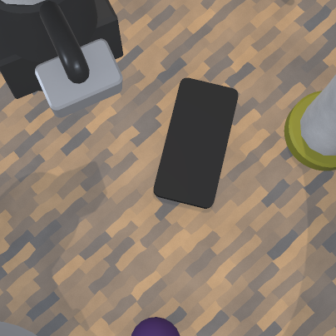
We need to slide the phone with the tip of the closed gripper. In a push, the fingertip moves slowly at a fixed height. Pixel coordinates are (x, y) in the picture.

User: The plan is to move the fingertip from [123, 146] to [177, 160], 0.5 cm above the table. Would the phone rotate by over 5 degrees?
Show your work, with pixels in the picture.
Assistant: In the picture, it goes mostly right.
The center of mass is at [196, 142].
The push's line passes below the center of mass.
Pushing right, below the center of mass, turns it counterclockwise.
Answer: Yes
